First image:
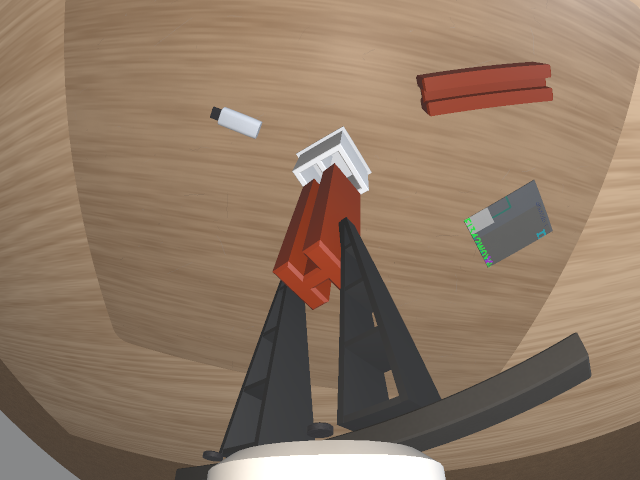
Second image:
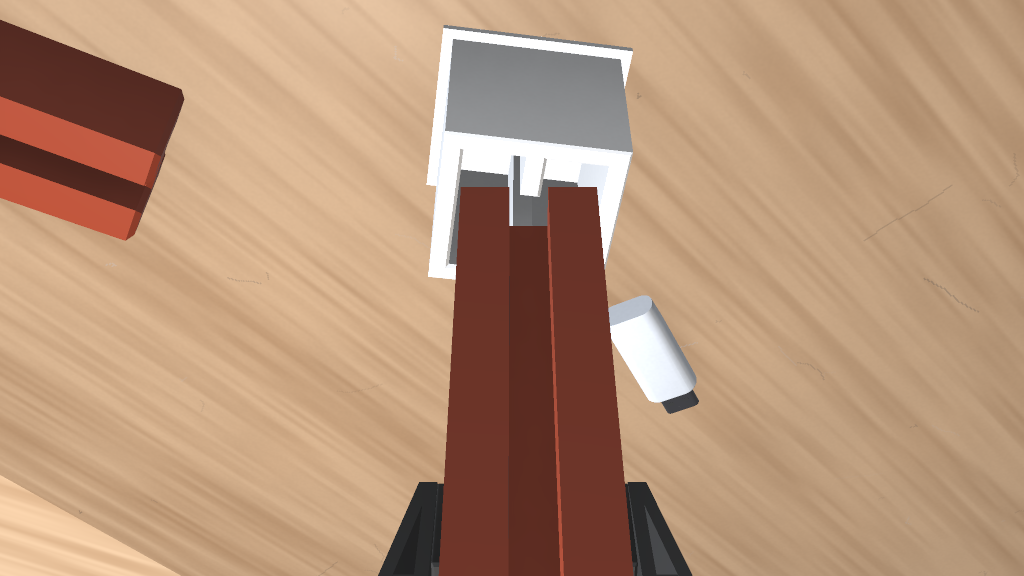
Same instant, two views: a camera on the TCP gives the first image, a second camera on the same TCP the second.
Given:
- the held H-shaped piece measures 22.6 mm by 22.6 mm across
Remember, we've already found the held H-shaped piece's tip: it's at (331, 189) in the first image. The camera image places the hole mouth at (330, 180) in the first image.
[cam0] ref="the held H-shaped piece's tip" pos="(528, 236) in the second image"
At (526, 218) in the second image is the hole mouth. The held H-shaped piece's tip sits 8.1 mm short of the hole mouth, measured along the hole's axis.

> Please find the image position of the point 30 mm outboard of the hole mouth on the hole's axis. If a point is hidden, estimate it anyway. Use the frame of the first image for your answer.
(326, 202)
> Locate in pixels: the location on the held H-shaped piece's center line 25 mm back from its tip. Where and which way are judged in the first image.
(328, 208)
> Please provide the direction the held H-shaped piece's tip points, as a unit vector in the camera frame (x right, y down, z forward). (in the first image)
[0.10, -0.51, 0.85]
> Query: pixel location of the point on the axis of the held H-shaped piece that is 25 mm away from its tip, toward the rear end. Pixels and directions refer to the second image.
(529, 334)
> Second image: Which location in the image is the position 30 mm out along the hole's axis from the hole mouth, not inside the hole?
(527, 331)
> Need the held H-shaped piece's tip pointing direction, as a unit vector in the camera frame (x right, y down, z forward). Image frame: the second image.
[0.00, -0.65, 0.76]
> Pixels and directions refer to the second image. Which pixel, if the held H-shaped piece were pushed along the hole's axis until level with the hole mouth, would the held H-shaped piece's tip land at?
(527, 208)
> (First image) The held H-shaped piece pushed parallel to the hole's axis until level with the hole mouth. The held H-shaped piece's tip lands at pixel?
(332, 183)
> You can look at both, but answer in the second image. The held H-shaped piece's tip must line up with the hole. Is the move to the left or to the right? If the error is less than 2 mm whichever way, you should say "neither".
neither
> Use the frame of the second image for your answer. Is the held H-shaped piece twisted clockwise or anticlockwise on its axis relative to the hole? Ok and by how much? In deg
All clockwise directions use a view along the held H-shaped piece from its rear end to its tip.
Anticlockwise, 8 degrees
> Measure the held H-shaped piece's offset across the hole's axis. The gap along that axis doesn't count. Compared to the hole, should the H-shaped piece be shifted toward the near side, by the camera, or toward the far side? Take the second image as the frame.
Toward the far side, 2.2 mm.
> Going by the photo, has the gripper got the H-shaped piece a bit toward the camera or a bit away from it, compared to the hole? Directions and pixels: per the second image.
A bit toward the camera, 2.2 mm.
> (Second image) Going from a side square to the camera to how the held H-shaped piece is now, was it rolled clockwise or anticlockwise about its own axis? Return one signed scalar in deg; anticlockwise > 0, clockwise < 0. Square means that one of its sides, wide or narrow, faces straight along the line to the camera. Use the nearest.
-1
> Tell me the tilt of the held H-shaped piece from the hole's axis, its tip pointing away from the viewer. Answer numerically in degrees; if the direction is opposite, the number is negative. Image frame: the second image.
0
